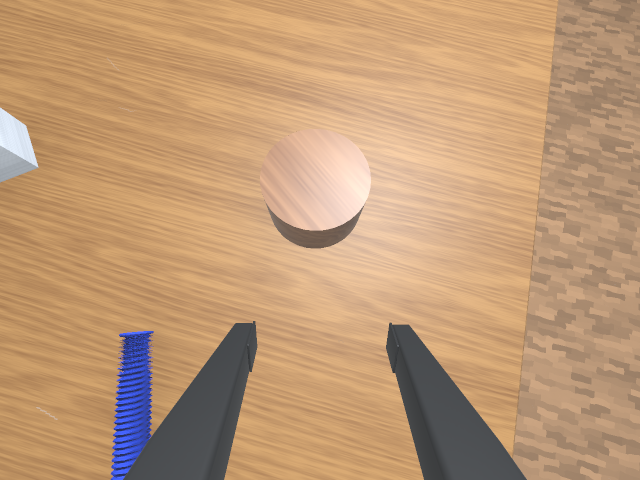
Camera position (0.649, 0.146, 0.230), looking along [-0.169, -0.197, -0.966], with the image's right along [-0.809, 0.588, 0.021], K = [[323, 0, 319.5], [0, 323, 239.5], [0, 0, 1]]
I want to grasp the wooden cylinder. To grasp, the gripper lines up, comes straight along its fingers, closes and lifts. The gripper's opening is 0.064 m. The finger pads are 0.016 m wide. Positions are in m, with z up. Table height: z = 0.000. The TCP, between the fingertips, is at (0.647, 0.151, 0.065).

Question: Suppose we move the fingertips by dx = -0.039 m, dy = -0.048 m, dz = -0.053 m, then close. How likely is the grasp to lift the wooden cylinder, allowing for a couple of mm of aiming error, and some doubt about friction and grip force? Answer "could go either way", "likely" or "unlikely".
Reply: unlikely
